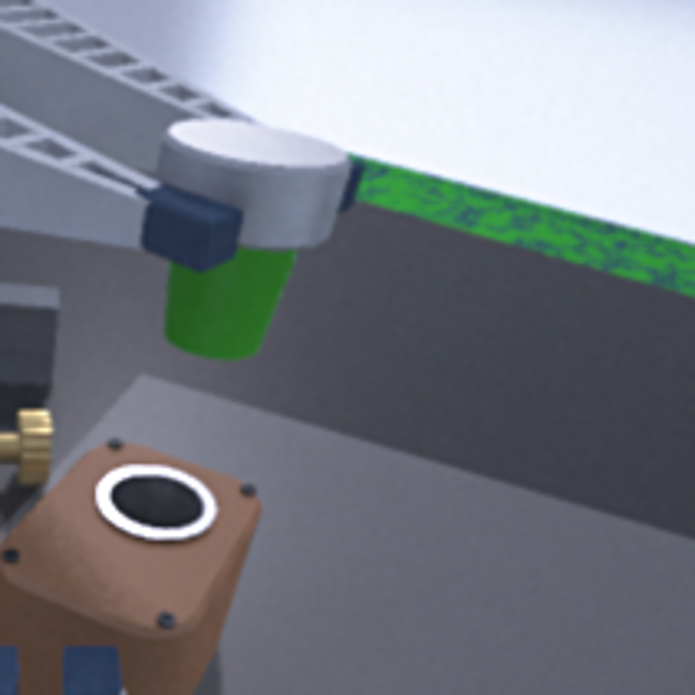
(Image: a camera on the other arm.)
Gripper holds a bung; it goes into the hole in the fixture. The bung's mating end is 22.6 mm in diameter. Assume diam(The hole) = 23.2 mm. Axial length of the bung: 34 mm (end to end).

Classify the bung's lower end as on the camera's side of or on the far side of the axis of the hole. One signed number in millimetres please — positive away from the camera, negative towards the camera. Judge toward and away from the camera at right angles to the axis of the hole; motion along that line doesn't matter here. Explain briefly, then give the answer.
Leading end at [211, 338], hole at [156, 500]
Gap along the axis ≈ 40.5 mm
Pushed straight in, it lands at [172, 506]
Its miss has a component of 2.5 px towards the camera
Scale that way ≈ 2.49 px/mm
Offset = 2.5 / 2.49 = 1.0 mm
Answer: -1.0
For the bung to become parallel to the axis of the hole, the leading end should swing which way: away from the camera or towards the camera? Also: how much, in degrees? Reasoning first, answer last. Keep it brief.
Leading end at [211, 338]
30 mm back along its center line: [251, 167]
If it were straight, that would be at [250, 168]
The difference has a component of 1.3 px away from the camera
At about 1.58 px/mm, that's 1.3 / 1.58 = 0.8 mm
Its top leans asin(0.8 / 30) = 2° that way, so its leading end points towards the camera
Answer: Away, 2°
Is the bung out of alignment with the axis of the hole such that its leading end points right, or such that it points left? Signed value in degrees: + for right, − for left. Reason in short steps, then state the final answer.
Leading end at [211, 338]
30 mm back along its center line: [251, 167]
If it were straight, that would be at [250, 168]
The difference has a component of 0.6 px right
At about 5.95 px/mm, that's 0.6 / 5.95 = 0.1 mm
Its top leans asin(0.1 / 30) = 0° that way
Answer: 0
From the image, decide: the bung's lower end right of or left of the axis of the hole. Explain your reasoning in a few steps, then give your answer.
Leading end at [211, 338], hole at [156, 500]
Gap along the axis ≈ 40.5 mm
Pushed straight in, it lands at [172, 506]
Its miss has a component of 17.1 px right
Scale that way ≈ 4.32 px/mm
Offset = 17.1 / 4.32 = 4.0 mm
Answer: Right
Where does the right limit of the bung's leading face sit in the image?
[259, 347]
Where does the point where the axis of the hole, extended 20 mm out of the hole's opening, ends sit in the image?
[172, 424]
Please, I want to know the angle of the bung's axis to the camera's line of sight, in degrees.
68°
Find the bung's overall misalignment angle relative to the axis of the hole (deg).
2°
